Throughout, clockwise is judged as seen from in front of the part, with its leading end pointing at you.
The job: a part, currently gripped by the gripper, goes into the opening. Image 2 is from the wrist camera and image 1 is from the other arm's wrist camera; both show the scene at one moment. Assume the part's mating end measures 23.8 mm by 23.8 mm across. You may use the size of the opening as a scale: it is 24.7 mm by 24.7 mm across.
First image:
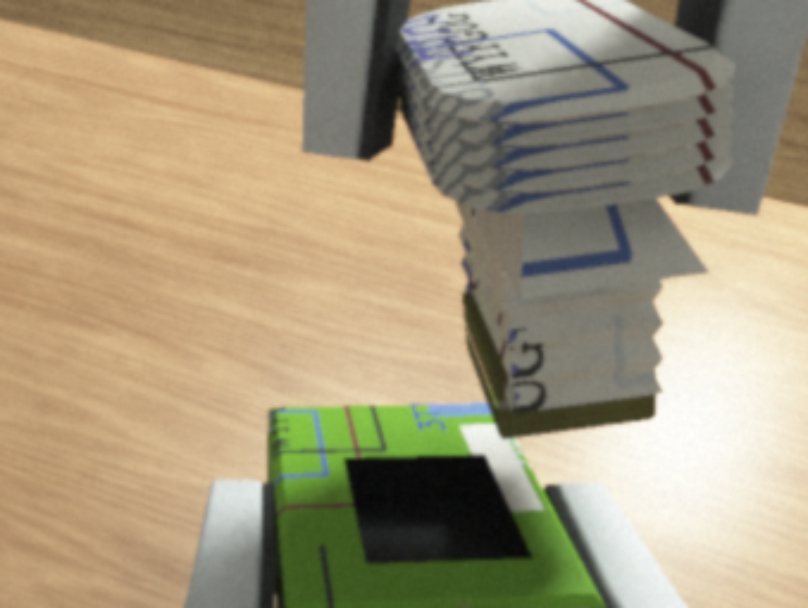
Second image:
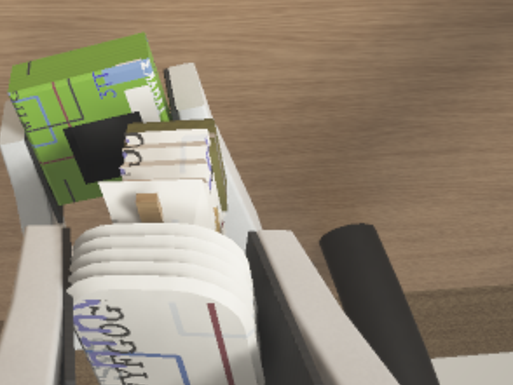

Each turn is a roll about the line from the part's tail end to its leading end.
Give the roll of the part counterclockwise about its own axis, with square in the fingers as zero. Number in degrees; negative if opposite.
-17
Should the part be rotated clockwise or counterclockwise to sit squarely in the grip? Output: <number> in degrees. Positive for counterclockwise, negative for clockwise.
17
